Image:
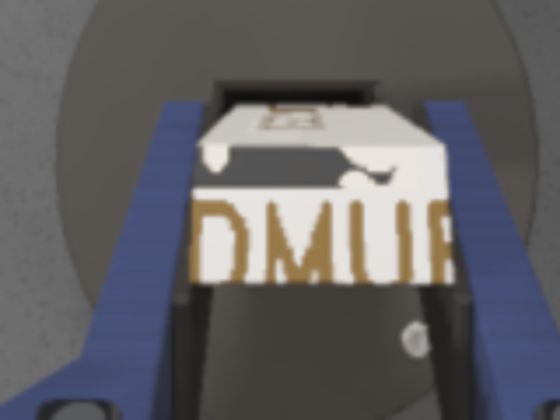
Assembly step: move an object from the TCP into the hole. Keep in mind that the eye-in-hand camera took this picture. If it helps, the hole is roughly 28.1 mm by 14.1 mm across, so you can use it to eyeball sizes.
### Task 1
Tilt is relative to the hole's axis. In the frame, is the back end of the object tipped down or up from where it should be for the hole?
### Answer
up

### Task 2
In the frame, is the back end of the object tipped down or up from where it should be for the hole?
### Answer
up

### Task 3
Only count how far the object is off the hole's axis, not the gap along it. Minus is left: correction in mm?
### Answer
-2 mm
